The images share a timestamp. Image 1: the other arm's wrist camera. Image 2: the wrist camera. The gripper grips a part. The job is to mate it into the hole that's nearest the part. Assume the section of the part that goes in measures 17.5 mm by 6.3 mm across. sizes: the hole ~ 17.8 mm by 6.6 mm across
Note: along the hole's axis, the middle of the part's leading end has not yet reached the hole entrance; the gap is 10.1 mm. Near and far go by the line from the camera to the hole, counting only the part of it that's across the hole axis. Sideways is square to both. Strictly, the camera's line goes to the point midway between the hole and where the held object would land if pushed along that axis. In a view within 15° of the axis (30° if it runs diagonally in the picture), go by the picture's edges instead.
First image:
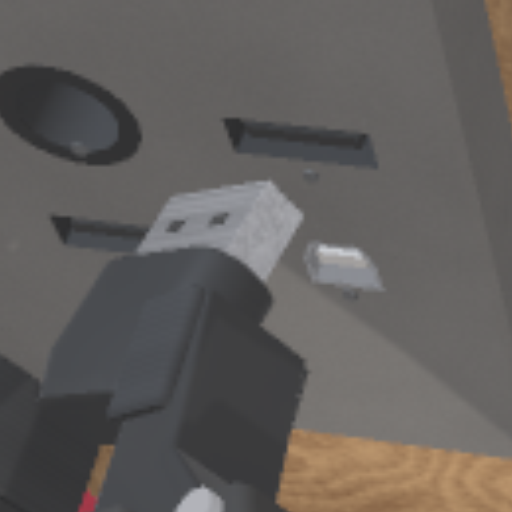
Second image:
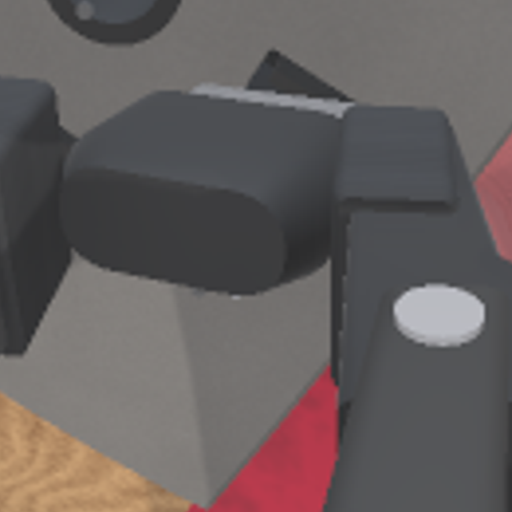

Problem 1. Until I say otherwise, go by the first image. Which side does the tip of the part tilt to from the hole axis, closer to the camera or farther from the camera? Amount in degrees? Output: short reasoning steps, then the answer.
If it were straight, the part would be seen about 58° from end-on
It's seen about 62° from end-on
Its rear end leans 62 - 58 = 4° farther from the camera, so its tip points closer to the camera
Answer: 4 deg closer
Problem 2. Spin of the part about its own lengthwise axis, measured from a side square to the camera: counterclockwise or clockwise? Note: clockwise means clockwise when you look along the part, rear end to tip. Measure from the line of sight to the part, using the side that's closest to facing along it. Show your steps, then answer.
Across its tip, its midline runs from (219, 186) to (254, 222)
Square to the camera, that would run from (213, 190) to (261, 219)
So it's rolled about 29° clockwise
Answer: clockwise
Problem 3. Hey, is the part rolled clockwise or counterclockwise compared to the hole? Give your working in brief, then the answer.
Across its tip, its midline runs from (219, 186) to (254, 222)
Matched to the hole, that would run from (231, 187) to (243, 221)
So it's rolled about 31° counterclockwise
Answer: counterclockwise
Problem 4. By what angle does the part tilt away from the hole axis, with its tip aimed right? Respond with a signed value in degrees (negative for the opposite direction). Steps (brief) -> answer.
Tip at (237, 204)
30 mm back along its center line: (105, 417)
If it were straight, that would be at (150, 429)
The difference has a component of 45.6 px left
At about 9.58 px/mm, that's 45.6 / 9.58 = 4.8 mm
Its rear end leans asin(4.8 / 30) = 9° that way, so its tip points right
Answer: 9
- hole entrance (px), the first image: (300, 143)
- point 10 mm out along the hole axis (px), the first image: (275, 211)
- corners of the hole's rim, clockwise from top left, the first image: (221, 117), (369, 133), (379, 169), (234, 152)
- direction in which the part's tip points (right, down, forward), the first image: [0.37, -0.75, 0.55]
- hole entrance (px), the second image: (322, 111)
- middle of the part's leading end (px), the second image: (279, 121)
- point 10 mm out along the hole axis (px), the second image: (311, 147)
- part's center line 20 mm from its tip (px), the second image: (212, 187)
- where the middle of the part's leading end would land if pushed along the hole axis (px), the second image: (292, 87)
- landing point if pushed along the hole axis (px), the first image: (264, 136)
